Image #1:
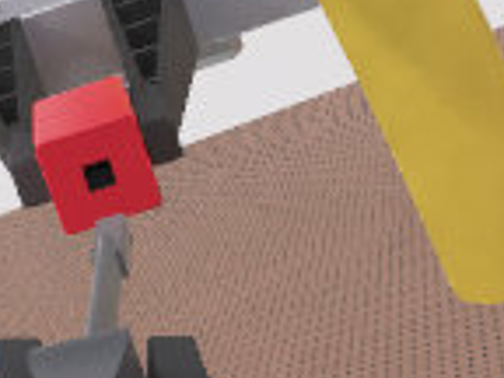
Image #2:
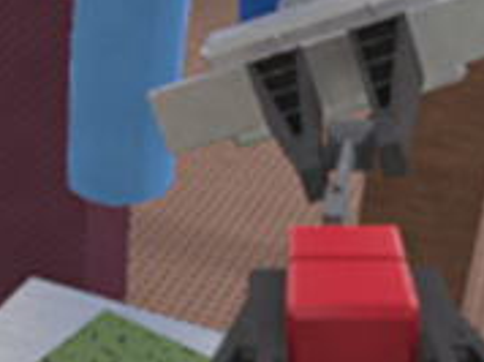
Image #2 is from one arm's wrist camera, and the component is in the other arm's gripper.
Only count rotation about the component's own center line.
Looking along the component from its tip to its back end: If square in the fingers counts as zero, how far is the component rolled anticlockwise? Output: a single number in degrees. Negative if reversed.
-18
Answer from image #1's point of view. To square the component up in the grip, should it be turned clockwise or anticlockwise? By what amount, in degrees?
Clockwise, 18°
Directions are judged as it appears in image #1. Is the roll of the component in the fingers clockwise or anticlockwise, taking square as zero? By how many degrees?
Anticlockwise, 18°
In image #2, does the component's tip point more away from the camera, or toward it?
Toward
